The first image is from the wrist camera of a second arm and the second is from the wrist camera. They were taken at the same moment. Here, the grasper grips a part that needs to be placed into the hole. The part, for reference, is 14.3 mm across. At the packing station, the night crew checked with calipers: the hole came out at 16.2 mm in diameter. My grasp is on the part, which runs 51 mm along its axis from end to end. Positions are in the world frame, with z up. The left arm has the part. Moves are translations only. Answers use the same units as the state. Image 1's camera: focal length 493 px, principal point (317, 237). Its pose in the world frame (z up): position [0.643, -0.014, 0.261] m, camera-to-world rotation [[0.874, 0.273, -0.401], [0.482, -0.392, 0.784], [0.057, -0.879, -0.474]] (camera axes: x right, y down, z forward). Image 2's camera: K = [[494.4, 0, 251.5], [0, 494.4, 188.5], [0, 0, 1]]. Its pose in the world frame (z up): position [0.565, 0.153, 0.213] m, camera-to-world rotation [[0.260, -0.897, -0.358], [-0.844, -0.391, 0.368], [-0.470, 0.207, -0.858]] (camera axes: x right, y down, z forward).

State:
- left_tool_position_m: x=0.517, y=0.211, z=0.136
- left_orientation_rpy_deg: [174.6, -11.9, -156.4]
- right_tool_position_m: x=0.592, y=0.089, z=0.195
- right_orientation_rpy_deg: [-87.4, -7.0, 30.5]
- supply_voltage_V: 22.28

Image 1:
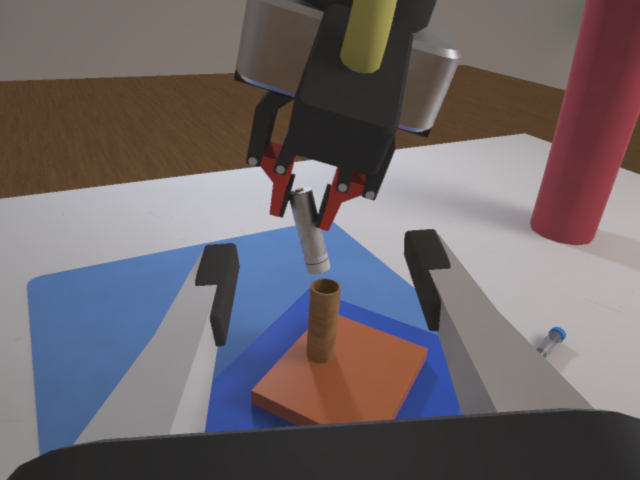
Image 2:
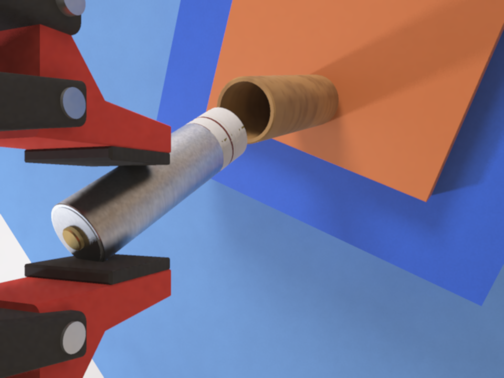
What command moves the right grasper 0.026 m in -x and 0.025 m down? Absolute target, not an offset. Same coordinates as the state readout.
x=0.566, y=0.089, z=0.170

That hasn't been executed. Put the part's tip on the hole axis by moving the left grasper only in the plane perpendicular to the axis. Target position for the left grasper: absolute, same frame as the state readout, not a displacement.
x=0.522, y=0.213, z=0.136
